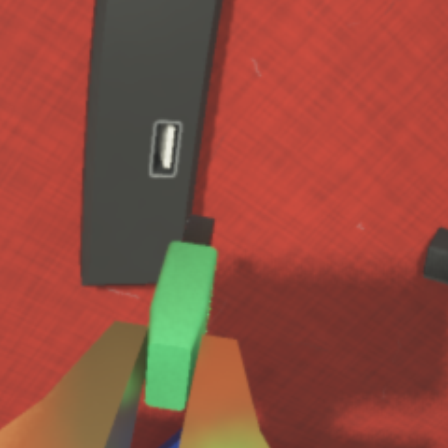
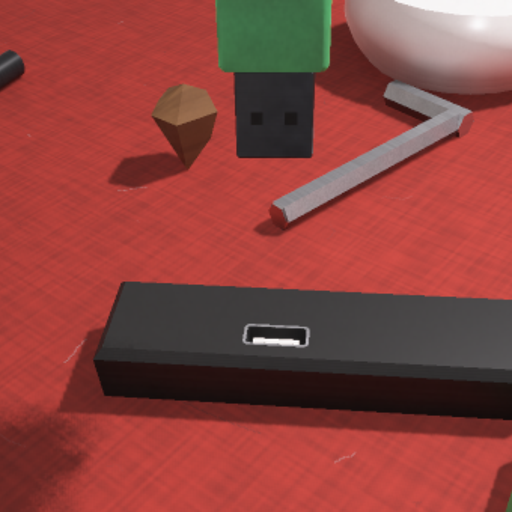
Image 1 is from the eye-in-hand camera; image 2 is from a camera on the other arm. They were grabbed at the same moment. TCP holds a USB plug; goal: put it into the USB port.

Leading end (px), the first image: (198, 244)
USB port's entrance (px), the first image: (165, 149)
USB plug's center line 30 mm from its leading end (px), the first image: (172, 355)
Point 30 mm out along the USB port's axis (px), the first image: (185, 218)
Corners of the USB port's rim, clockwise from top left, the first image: (156, 123), (179, 123), (173, 175), (151, 174)
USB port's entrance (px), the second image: (276, 335)
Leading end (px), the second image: (275, 155)
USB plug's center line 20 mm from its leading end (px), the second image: (274, 5)
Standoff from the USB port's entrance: 39.5 mm
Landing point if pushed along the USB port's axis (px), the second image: (276, 338)
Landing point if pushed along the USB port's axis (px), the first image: (169, 148)
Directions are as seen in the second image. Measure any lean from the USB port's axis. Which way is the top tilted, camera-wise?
Away from the camera.
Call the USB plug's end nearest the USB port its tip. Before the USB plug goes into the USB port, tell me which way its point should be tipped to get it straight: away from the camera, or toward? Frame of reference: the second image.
Away
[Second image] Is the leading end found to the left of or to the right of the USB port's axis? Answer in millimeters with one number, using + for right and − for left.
+0.1
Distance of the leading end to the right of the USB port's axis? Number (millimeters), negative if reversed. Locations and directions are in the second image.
+0.1
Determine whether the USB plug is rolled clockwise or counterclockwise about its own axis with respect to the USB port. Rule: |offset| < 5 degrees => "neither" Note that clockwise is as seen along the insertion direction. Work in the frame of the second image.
neither
